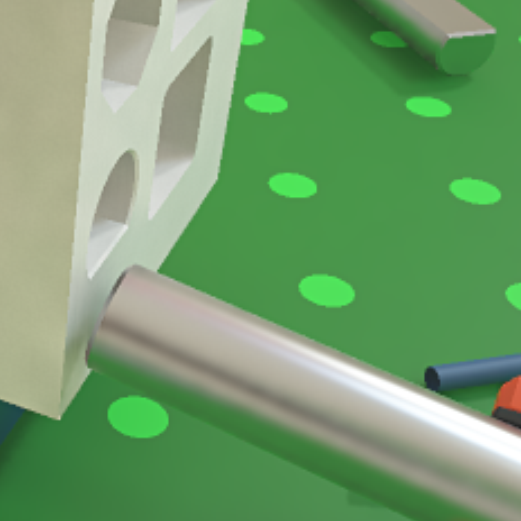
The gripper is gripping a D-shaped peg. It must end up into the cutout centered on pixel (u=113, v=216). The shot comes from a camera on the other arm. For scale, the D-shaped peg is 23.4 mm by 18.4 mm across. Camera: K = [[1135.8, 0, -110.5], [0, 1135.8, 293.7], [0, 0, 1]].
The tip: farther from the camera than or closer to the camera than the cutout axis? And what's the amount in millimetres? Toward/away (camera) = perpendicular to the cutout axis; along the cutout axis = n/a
Farther, 1 mm
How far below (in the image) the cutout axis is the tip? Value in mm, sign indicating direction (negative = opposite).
19
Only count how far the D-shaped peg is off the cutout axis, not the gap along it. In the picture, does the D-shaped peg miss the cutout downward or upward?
It misses downward in the picture.
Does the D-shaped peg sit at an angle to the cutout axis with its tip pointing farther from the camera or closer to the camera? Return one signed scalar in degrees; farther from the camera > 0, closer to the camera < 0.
-6
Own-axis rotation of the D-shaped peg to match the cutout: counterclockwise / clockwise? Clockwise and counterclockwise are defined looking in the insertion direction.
Clockwise
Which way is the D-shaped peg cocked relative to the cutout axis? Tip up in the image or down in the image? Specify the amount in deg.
Up, 7°
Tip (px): (107, 314)
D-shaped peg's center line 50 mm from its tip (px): (349, 423)
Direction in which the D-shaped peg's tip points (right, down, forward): [-0.86, -0.41, 0.31]
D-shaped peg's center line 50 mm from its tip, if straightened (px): (362, 393)
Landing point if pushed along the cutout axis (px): (87, 307)
